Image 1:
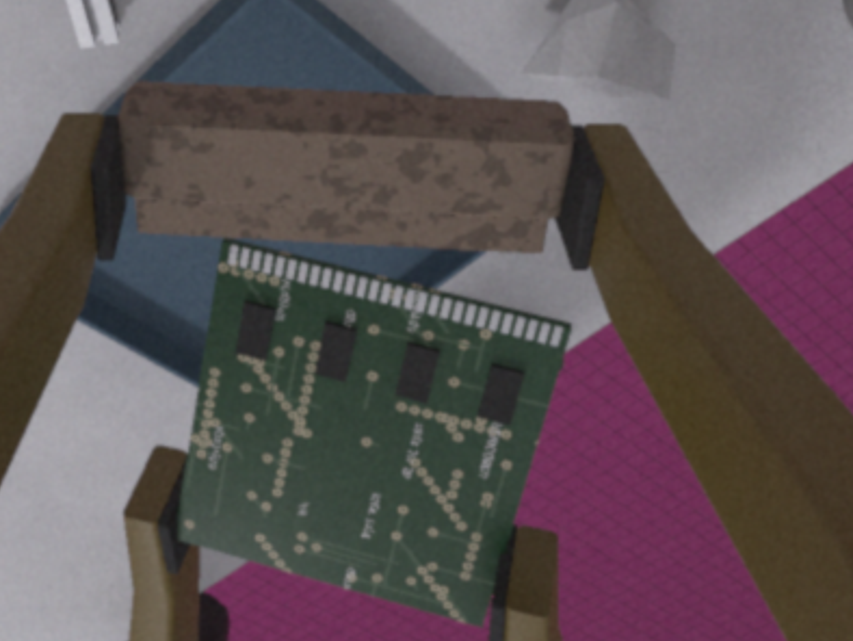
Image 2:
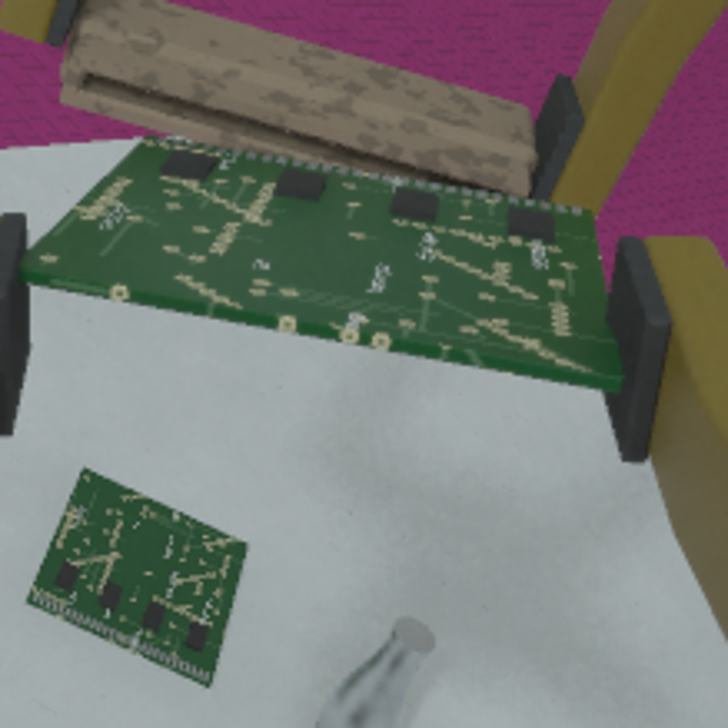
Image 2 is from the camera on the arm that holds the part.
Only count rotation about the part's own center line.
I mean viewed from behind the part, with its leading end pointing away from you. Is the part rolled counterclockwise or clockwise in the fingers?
clockwise
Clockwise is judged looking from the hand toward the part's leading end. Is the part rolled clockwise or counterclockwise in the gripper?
clockwise
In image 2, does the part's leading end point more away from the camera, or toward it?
away
